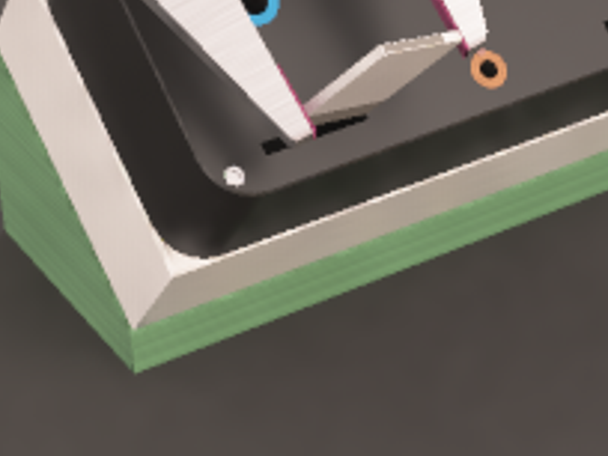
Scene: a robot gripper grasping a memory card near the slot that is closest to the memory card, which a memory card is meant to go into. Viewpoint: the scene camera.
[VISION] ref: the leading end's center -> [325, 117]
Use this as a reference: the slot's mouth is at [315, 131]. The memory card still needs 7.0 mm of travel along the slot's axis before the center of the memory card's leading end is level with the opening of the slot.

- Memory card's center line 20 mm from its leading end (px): [385, 71]
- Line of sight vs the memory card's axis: 49°
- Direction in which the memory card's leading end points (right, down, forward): [-0.64, 0.30, 0.70]
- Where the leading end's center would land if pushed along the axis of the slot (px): [315, 130]
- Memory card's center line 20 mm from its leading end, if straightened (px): [355, 78]
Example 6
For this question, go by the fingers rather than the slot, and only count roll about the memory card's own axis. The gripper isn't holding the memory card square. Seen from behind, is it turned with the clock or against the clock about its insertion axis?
It's turned with the clock.
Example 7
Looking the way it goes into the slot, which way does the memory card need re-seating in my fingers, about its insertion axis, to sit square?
Counterclockwise
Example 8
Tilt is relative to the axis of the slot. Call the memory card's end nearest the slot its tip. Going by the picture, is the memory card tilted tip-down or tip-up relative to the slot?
tip-down
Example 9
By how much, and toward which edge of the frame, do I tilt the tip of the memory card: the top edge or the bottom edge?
10° toward the top edge
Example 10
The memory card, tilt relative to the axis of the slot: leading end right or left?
Left
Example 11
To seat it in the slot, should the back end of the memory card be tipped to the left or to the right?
left
